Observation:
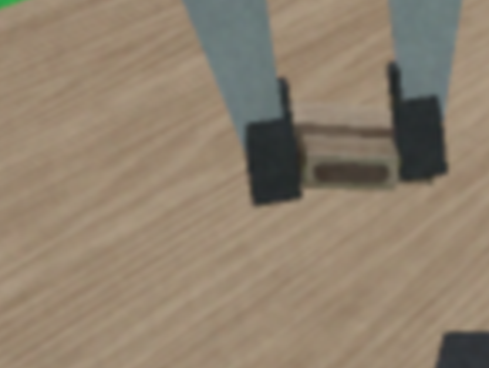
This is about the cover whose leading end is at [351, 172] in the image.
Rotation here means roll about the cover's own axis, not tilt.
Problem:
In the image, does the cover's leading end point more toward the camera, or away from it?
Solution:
Toward
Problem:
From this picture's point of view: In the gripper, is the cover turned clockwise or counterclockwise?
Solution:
Clockwise
